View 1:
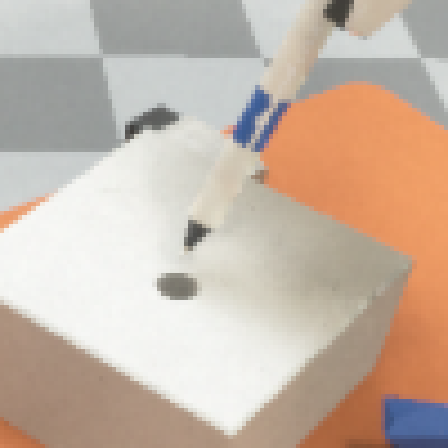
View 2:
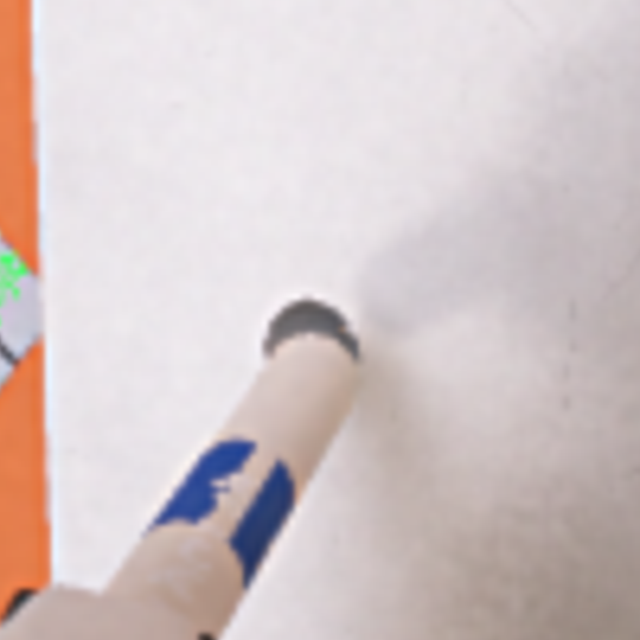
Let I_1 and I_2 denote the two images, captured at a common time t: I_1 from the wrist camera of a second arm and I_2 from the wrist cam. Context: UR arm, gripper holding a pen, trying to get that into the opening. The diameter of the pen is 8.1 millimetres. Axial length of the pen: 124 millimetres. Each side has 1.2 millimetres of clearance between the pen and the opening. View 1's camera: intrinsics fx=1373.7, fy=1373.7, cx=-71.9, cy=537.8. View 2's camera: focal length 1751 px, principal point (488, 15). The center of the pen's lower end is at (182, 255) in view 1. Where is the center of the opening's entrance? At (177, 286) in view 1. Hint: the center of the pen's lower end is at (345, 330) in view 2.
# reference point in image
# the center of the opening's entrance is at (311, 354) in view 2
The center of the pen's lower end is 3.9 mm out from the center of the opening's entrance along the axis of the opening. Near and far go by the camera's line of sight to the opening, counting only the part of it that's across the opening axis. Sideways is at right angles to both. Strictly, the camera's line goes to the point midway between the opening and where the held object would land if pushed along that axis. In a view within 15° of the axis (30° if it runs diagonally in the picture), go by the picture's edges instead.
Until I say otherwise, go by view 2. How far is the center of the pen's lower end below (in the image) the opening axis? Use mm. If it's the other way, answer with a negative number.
-0.9
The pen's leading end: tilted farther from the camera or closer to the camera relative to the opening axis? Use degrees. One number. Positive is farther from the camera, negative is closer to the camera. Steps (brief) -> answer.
Leading end at (345, 330)
30 mm back along its center line: (250, 477)
If it were straight, that would be at (153, 405)
The difference has a component of 54.9 px closer to the camera
At about 10.94 px/mm, that's 54.9 / 10.94 = 5.0 mm
Its tail end leans asin(5.0 / 30) = 10° that way, so its leading end points farther from the camera
Answer: 10
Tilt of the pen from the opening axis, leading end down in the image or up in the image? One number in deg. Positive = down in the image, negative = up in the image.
-15
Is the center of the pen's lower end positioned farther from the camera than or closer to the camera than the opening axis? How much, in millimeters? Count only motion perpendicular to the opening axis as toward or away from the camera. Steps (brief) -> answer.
View 2: leading end at (345, 330), opening at (311, 354)
View 1: leading end at (182, 255), opening at (177, 286)
Let g be the gap along the axis, d the offset away from view 2's camera, and s the offset downward in view 2
s ≈ -0.9 mm
In view 2 it looks -3.7 mm out along the axis: 0.54 g + 0.84 d = -3.7
In view 1 it looks 7.3 mm out along the axis: 0.78 g - 0.62 d - 0.05 s = 7.3
Solving: g = 3.8 mm, d = -6.9 mm
Answer: Closer, 6.9 mm
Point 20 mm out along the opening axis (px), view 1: (192, 217)
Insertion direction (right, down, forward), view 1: [-0.03, 0.64, 0.77]
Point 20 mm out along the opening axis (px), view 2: (192, 402)
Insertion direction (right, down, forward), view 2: [0.41, -0.03, 0.91]
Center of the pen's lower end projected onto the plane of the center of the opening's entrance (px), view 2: (365, 322)
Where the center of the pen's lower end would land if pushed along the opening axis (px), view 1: (179, 268)
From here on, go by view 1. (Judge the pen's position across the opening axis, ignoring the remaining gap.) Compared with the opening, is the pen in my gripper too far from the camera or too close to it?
It's too far from the camera.
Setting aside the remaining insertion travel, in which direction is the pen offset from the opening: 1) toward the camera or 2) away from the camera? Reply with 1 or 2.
2
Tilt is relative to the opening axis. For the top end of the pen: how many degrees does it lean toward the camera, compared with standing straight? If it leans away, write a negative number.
-9°
